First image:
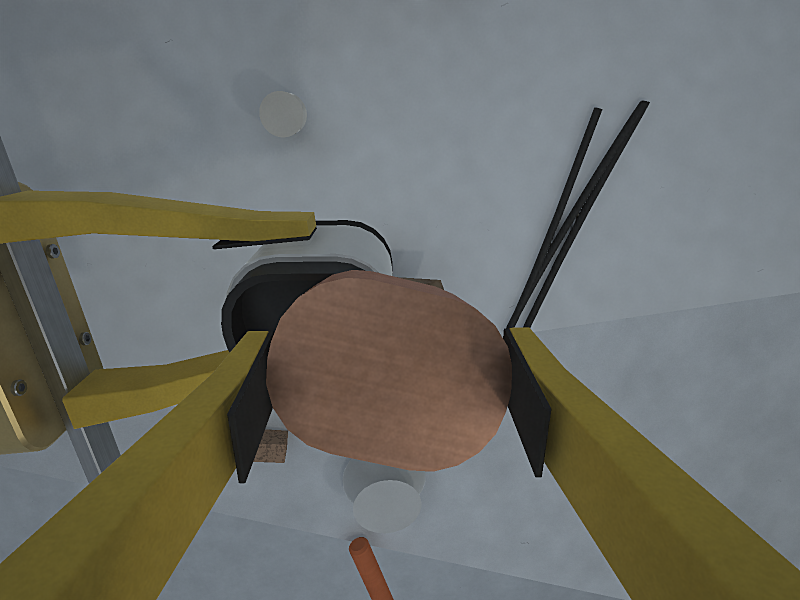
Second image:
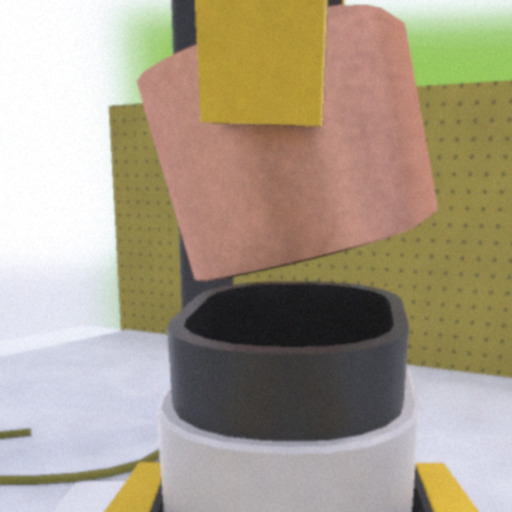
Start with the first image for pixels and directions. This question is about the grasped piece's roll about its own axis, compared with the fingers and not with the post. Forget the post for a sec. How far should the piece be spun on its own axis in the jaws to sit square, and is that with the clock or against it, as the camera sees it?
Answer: 14.3 degrees against the clock
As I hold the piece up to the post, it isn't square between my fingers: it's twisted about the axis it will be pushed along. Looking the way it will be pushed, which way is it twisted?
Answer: Clockwise
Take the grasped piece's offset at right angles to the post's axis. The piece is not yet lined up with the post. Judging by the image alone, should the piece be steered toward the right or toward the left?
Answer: Toward the left
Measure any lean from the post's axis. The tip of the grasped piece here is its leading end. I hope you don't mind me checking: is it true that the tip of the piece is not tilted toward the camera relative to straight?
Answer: Yes
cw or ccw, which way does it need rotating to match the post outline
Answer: ccw
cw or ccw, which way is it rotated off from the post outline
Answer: cw
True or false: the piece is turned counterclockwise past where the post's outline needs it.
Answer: False
